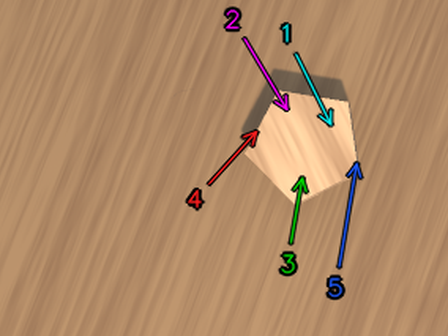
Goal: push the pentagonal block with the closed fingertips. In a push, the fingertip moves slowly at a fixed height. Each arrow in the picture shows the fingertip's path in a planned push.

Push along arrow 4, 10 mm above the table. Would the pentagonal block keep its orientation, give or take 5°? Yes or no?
No
